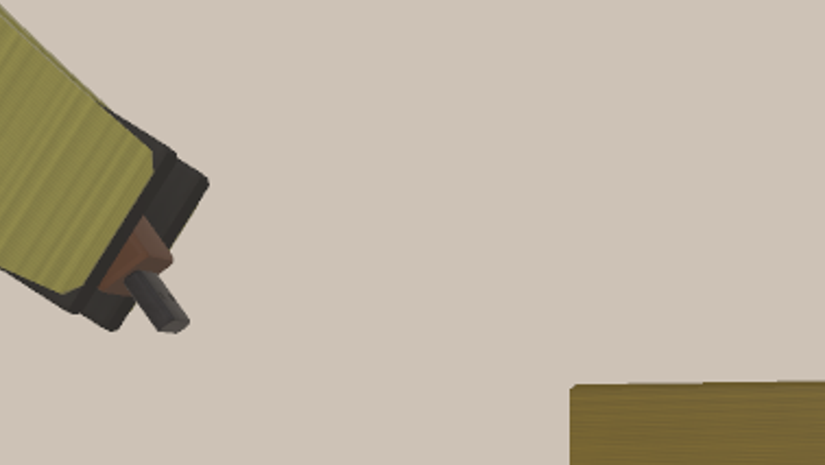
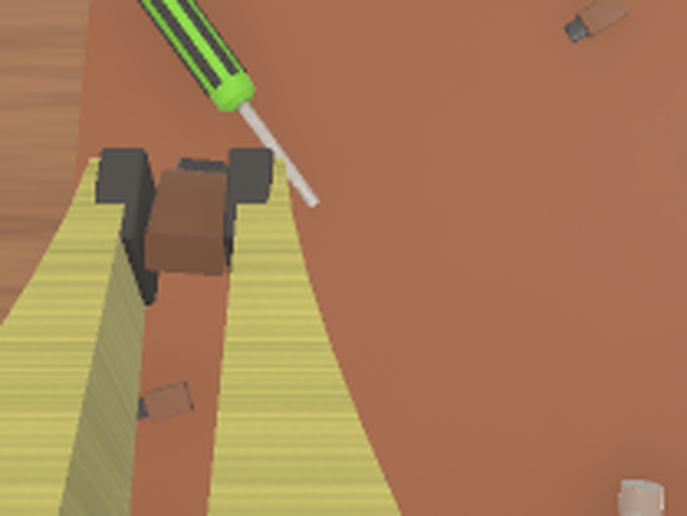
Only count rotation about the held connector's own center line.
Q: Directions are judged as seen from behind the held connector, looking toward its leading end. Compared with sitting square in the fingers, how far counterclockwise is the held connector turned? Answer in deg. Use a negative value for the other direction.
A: -6
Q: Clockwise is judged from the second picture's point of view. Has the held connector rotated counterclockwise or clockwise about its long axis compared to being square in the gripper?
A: clockwise
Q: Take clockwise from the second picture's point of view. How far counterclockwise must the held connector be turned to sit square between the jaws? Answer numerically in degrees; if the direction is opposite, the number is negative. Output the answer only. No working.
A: +6
